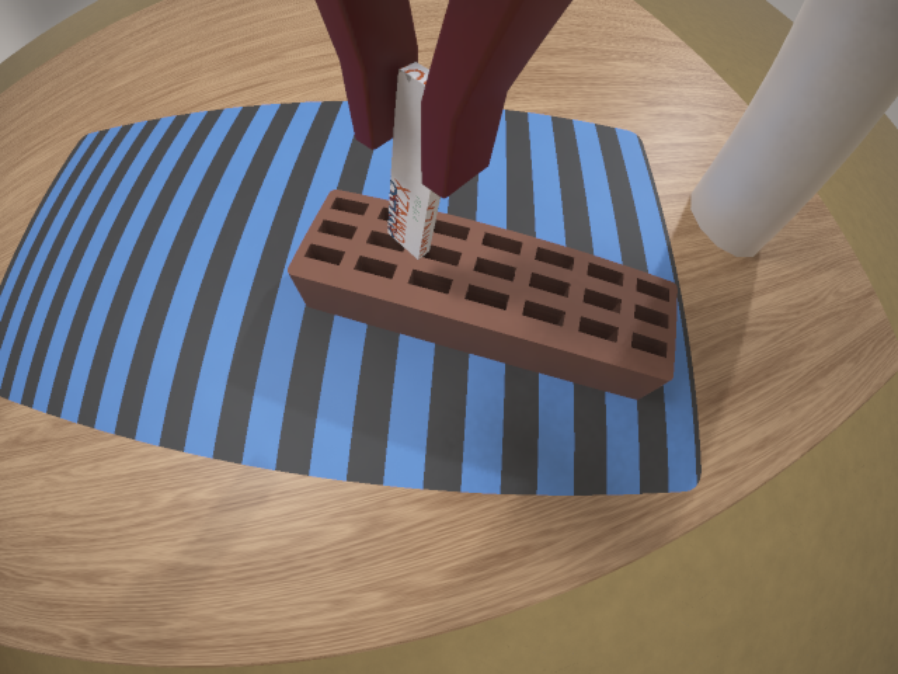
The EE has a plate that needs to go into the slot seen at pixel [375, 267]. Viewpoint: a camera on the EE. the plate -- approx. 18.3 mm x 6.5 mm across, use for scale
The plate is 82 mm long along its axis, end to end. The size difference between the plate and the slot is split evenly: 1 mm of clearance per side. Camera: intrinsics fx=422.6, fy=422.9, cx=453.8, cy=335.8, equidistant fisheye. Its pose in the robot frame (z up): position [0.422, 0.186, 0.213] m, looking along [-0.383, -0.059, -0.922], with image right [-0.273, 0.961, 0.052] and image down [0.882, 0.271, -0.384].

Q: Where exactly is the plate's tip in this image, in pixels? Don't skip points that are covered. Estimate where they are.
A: [408, 241]
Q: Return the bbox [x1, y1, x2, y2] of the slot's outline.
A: [353, 255, 397, 279]
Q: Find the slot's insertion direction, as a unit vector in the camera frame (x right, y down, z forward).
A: [-0.05, 0.38, 0.92]
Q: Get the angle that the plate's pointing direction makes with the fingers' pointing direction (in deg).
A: 7°
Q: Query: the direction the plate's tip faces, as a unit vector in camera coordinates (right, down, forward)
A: [-0.16, 0.35, 0.92]
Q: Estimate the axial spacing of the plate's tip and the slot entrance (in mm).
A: 30.7 mm
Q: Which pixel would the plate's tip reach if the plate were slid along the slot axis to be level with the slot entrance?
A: [411, 278]
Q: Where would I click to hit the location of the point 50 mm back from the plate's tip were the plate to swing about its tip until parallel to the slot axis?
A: [402, 154]
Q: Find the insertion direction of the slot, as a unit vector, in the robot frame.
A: [0.00, 0.00, -1.00]
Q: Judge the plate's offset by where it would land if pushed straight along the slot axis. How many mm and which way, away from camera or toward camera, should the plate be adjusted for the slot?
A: 9.7 mm away from the camera.
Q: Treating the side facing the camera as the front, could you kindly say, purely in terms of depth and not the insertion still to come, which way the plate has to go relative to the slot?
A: Toward the back
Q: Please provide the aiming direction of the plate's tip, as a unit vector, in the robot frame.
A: [0.00, -0.11, -0.99]
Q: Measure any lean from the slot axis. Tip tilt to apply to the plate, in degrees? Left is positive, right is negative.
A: -6°
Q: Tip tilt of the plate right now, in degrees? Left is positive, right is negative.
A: +6°
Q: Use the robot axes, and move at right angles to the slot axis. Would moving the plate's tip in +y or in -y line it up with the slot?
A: -y
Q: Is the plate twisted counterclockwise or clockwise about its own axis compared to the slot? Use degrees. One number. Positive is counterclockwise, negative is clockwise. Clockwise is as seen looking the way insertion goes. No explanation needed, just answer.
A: -27
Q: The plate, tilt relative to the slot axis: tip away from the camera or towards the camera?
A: away
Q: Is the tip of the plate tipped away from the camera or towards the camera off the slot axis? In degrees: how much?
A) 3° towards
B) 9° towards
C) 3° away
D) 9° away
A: C
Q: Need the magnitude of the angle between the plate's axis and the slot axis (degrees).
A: 7°
